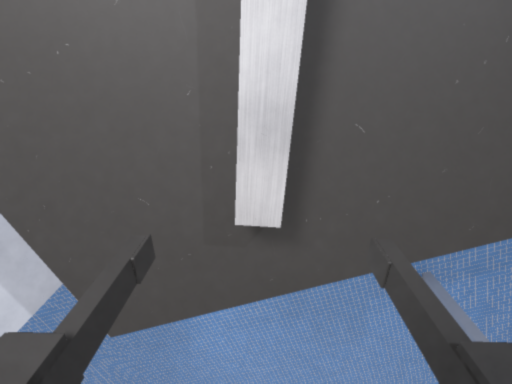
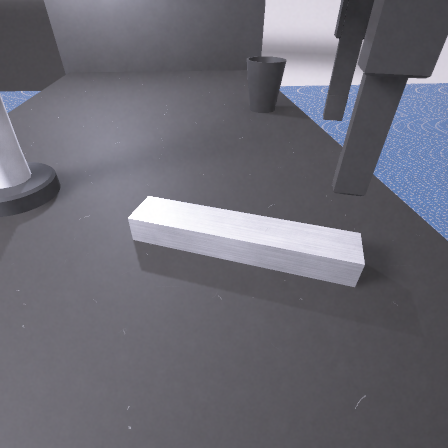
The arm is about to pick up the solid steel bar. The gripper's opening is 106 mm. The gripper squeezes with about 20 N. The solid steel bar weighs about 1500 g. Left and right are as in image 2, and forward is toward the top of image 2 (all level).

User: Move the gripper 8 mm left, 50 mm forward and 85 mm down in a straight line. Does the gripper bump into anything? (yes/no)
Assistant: yes
